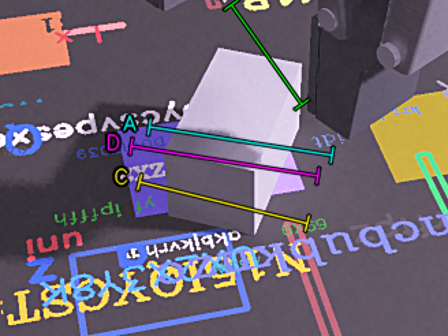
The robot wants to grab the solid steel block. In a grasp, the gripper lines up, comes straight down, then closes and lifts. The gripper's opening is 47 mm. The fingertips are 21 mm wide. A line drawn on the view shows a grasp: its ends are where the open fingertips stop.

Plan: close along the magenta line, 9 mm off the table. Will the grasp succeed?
Yes
